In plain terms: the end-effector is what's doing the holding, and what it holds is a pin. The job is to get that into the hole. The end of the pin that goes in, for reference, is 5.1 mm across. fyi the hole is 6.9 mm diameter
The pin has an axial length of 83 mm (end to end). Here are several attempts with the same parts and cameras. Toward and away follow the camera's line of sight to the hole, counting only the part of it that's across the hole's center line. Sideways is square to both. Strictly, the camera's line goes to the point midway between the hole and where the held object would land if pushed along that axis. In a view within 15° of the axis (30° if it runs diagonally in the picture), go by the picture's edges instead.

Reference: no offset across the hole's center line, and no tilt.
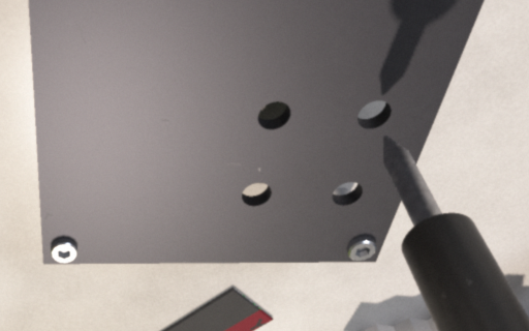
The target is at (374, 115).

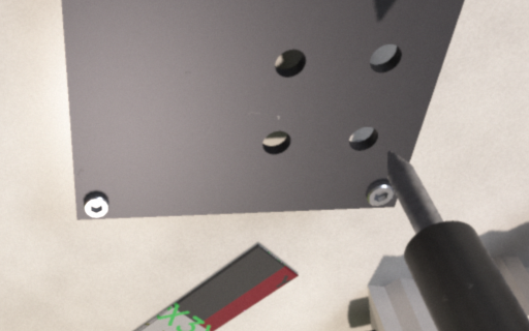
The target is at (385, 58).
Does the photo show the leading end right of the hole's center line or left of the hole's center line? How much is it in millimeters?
8.0 mm left
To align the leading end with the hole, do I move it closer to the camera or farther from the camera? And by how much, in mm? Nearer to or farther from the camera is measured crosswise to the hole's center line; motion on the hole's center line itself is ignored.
3.0 mm closer
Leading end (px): (389, 152)

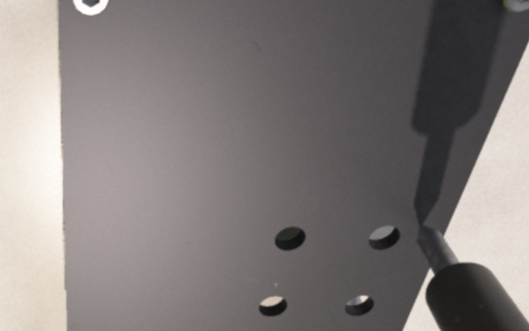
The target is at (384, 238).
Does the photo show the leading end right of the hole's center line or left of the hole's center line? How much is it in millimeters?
7.8 mm right
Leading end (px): (421, 225)

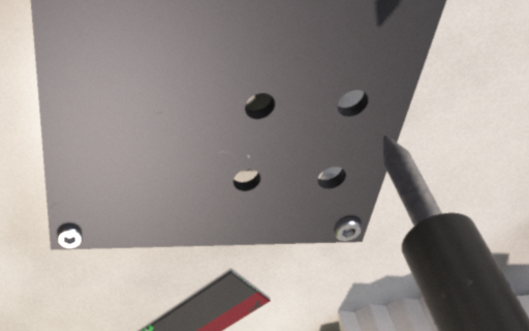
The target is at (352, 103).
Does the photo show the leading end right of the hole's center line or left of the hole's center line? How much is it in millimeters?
2.8 mm right
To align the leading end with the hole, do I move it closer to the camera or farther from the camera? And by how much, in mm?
4.3 mm farther
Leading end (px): (385, 136)

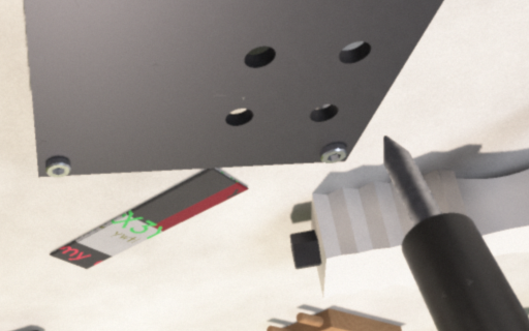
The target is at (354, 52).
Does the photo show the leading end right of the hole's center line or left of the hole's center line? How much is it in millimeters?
1.4 mm right
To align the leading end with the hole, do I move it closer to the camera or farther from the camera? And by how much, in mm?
2.4 mm farther
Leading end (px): (385, 136)

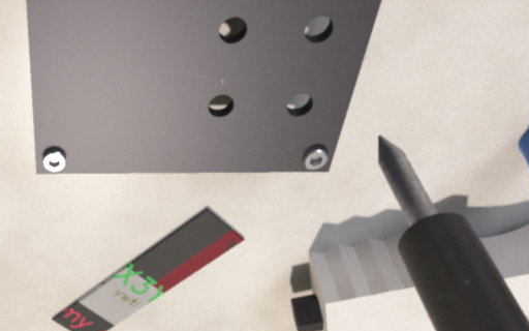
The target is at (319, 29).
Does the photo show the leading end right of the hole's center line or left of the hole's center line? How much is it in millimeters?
1.4 mm right
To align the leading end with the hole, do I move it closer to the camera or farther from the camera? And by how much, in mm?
1.3 mm closer
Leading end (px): (379, 136)

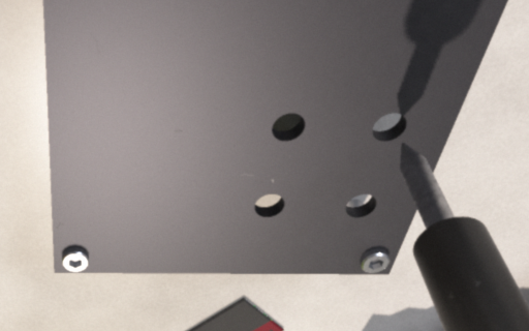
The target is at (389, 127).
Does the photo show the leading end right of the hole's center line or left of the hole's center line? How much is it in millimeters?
0.9 mm right
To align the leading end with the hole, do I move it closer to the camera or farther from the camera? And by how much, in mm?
1.3 mm closer
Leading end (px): (403, 144)

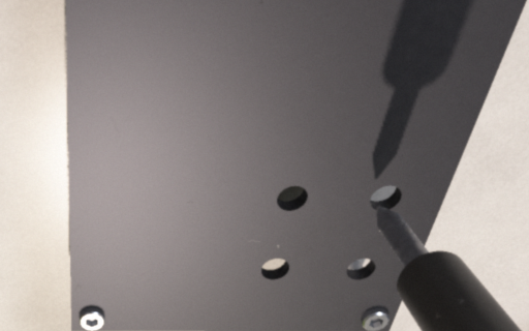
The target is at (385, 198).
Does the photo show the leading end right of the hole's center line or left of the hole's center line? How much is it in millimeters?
2.2 mm left
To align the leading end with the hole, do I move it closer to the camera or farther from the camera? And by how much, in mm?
3.8 mm farther
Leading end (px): (378, 207)
